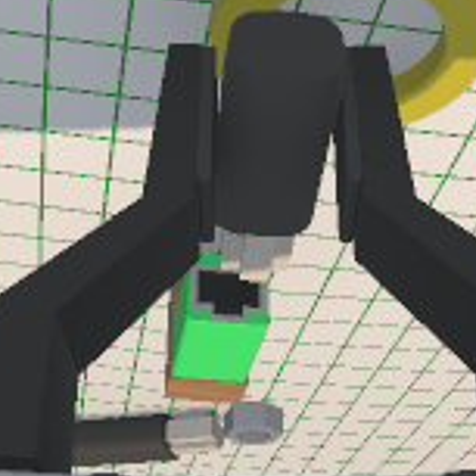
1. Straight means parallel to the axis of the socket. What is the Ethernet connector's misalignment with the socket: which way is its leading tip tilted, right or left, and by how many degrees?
Right, 5 degrees

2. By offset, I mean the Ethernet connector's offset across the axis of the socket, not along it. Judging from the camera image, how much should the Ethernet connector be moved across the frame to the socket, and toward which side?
2.3 mm toward the left

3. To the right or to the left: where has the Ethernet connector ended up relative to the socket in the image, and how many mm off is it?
To the right, 2.3 mm

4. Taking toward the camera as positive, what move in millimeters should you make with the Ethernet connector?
-4.4 mm

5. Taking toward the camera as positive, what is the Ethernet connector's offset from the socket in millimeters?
4.4 mm

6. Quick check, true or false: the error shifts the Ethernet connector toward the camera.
True
